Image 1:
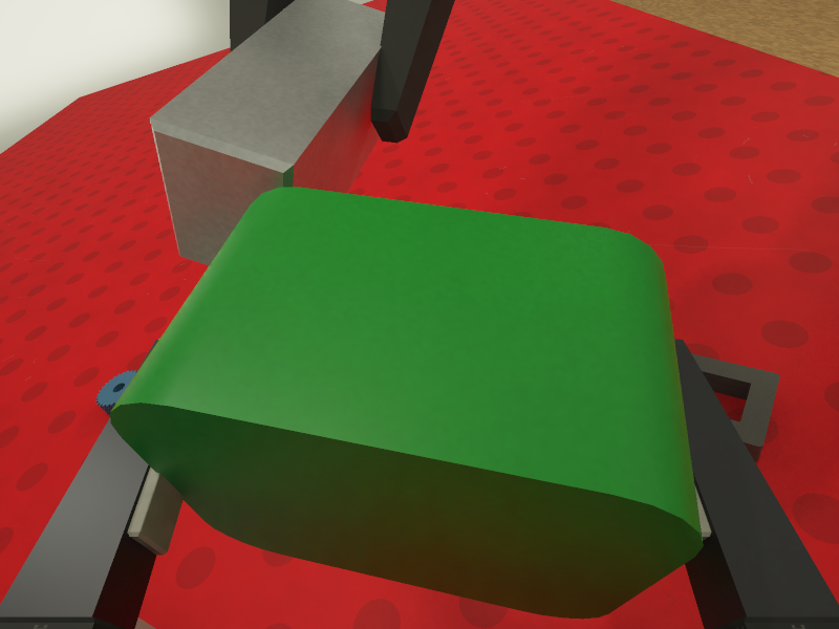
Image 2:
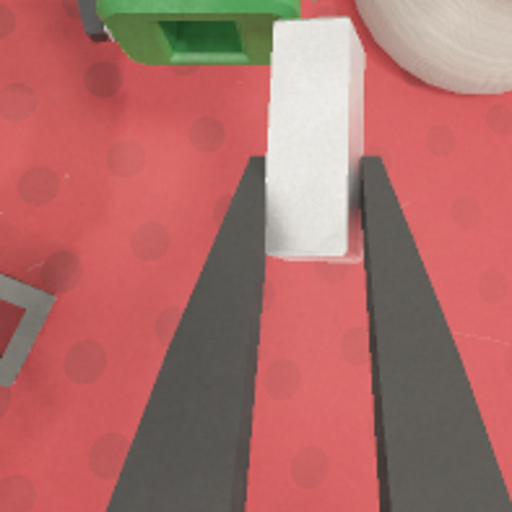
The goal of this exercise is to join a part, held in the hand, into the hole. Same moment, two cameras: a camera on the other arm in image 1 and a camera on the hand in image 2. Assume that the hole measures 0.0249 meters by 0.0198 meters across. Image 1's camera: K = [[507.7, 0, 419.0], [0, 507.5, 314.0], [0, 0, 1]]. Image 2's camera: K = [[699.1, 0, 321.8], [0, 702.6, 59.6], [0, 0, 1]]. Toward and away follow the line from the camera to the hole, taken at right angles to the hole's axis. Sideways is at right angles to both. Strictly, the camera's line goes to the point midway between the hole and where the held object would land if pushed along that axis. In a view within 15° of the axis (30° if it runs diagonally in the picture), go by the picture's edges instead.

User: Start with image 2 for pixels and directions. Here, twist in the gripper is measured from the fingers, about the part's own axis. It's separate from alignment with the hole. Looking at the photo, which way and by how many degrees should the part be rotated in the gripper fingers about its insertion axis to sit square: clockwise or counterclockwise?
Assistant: clockwise, 12°

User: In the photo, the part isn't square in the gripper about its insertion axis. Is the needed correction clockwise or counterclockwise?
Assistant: Clockwise

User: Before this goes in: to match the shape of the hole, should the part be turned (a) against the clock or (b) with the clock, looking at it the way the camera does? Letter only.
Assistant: b

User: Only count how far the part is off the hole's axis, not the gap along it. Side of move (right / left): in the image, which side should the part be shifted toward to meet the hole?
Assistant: Left

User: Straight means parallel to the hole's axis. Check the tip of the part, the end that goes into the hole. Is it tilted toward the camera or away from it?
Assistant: Toward the camera

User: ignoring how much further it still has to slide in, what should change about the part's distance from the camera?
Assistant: make it farther

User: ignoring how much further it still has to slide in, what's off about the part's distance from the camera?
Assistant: it's too close
